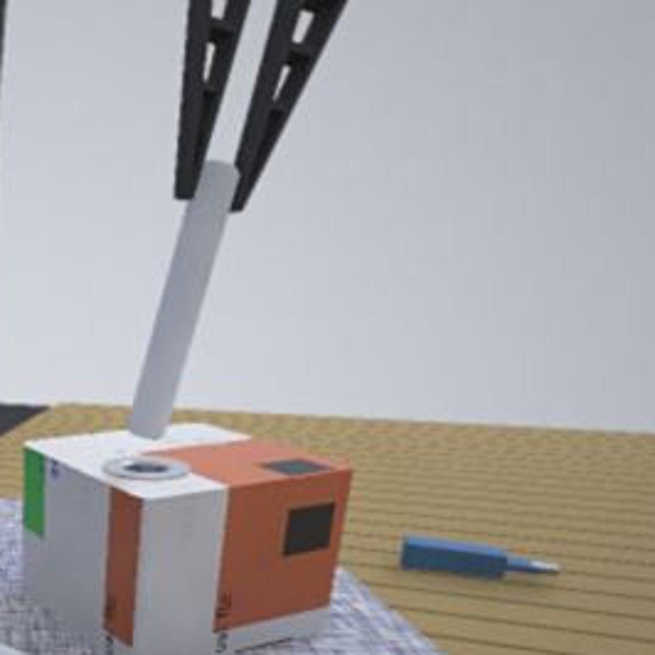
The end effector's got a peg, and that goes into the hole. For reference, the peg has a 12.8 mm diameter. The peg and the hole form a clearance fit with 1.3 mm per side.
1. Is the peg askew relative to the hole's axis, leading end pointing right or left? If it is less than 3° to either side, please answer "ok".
Left
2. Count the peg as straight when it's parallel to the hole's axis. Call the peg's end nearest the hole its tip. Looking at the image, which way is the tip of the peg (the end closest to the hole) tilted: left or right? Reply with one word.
left
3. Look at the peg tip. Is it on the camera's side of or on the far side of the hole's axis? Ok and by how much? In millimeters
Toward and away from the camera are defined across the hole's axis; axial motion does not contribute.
Can't tell exactly from this view: probably between 16.0 mm to the camera's side and 2.0 mm to the camera's side. I'd look again from closer, or from another side.
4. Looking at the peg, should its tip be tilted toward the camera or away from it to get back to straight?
away
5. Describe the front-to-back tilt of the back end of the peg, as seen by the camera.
Leaning away from the camera
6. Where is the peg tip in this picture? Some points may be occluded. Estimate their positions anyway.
(143, 437)
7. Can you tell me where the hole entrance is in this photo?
(145, 466)
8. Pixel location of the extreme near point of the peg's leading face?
(144, 438)
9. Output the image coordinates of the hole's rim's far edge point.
(145, 460)
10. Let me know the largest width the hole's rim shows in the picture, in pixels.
46 px
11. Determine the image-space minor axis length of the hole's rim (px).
11 px
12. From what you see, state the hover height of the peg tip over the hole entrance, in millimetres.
11.0 mm
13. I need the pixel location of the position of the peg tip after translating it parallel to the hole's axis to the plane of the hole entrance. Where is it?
(141, 469)
